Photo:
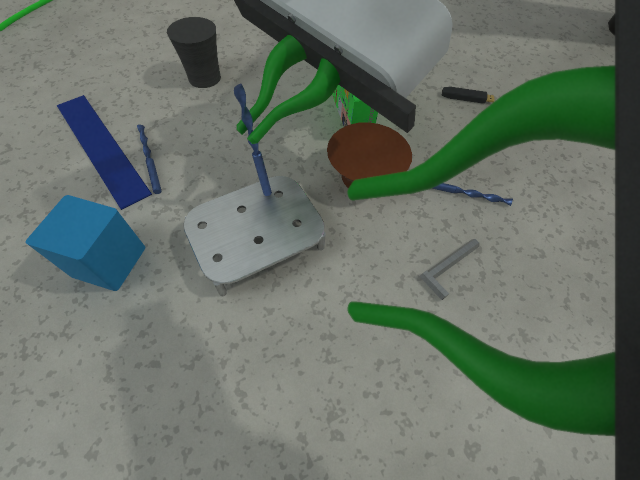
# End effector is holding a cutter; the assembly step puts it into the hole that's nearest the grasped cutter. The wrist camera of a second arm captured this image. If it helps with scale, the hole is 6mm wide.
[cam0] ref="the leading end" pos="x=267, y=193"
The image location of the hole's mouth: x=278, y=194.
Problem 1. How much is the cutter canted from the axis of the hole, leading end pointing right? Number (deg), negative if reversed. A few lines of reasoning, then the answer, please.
Leading end at x=267, y=193
50 mm back along its center line: x=249, y=128
If it were straight, that would be at x=258, y=134
The difference has a component of 8.7 px left
At about 1.85 px/mm, that's 8.7 / 1.85 = 4.7 mm
Its back end leans asin(4.7 / 50) = 5° that way, so its leading end points right
Answer: 5
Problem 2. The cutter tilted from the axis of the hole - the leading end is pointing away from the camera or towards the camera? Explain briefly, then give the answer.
If it were straight, the cutter would be seen about 40° from end-on
It's seen about 47° from end-on
Its back end leans 47 - 40 = 7° away from the camera, so its leading end points towards the camera
Answer: Towards
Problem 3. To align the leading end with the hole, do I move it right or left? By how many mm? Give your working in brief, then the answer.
Leading end at x=267, y=193, hole at x=278, y=194
Gap along the axis ≈ 0.5 mm
Pushed straight in, it lands at x=267, y=194
Its miss has a component of 10.7 px left
Scale that way ≈ 1.51 px/mm
Offset = 10.7 / 1.51 = 7.1 mm
Answer: 7.1 mm right
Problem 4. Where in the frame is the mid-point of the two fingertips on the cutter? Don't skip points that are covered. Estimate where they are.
x=244, y=136
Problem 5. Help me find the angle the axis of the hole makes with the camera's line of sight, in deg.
39
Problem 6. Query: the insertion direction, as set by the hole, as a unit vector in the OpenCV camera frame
[-0.03, 0.50, 0.86]
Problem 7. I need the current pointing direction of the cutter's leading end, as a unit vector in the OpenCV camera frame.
[0.09, 0.59, 0.80]
